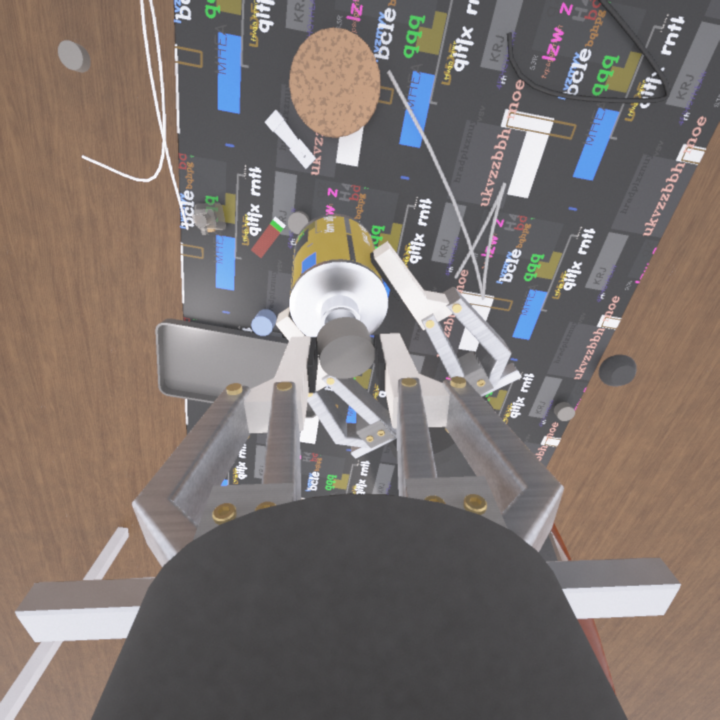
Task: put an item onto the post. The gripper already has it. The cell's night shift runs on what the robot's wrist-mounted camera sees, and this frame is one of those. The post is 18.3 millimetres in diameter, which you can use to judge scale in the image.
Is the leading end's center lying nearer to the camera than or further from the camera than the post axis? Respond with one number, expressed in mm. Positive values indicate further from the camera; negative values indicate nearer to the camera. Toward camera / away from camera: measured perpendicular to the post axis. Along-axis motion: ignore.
-4.3
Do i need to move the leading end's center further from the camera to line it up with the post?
Yes
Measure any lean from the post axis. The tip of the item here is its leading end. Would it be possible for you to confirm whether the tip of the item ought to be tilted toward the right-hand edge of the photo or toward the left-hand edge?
It ought to be tilted toward the right-hand edge.
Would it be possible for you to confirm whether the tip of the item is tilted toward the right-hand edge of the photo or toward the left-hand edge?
It is tilted toward the left-hand edge.
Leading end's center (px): (342, 338)
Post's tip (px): (340, 323)
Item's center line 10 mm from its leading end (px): (346, 354)
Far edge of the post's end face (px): (342, 338)
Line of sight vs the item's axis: 40 degrees
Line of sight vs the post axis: 36 degrees
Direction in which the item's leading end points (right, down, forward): [-0.18, -0.66, 0.73]
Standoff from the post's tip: 17.1 mm
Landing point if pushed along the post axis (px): (340, 315)
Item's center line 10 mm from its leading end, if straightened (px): (343, 353)
